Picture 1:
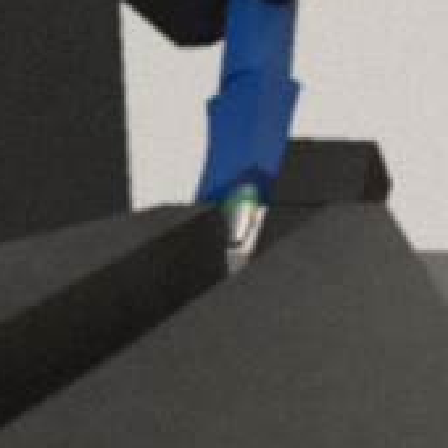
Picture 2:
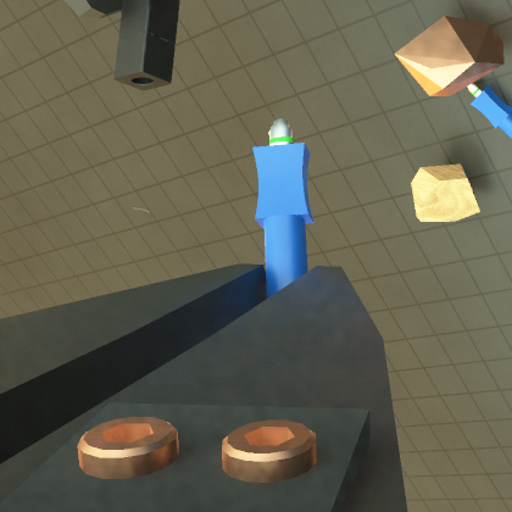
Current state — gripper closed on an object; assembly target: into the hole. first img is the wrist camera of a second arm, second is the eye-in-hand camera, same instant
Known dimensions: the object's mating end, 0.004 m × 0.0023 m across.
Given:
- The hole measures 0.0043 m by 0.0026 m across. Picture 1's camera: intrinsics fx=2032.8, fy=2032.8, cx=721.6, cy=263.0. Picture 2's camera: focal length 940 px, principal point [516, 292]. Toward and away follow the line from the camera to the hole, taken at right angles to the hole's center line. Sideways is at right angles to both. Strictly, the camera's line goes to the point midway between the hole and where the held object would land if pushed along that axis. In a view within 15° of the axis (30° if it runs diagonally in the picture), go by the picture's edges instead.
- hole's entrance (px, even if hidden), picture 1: [340, 162]
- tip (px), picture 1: [236, 245]
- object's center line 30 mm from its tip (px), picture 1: [263, 3]
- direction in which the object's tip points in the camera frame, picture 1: [0.05, 0.80, -0.60]
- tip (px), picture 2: [280, 119]
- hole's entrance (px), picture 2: [142, 81]
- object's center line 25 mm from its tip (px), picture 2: [286, 260]
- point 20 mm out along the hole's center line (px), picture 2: [129, 200]
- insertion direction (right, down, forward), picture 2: [0.04, -0.99, 0.15]
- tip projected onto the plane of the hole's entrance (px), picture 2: [282, 99]
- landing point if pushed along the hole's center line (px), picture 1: [225, 277]
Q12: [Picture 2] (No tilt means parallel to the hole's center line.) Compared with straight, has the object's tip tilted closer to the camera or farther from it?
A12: Farther from the camera.
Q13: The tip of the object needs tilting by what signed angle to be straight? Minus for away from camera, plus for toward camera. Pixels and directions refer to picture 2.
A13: +8.7°
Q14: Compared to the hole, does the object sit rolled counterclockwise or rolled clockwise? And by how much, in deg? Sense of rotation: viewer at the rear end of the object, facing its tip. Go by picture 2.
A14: clockwise, 33.4 degrees
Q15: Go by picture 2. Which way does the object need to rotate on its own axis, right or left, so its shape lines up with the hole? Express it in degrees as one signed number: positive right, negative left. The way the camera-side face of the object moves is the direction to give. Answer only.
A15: -33.4
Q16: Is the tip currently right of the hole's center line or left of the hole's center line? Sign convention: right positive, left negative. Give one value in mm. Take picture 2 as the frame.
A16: 22.2
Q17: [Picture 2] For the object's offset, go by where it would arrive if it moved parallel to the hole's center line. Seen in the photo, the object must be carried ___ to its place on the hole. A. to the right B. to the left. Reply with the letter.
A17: B
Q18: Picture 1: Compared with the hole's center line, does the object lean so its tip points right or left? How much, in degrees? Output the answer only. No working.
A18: right, 9.7 degrees
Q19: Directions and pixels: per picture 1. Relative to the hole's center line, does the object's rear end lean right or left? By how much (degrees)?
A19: left, 9.7 degrees
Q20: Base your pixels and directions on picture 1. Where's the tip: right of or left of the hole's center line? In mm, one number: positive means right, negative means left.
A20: -6.1
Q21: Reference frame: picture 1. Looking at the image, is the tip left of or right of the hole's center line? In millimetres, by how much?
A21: left, 6.1 mm
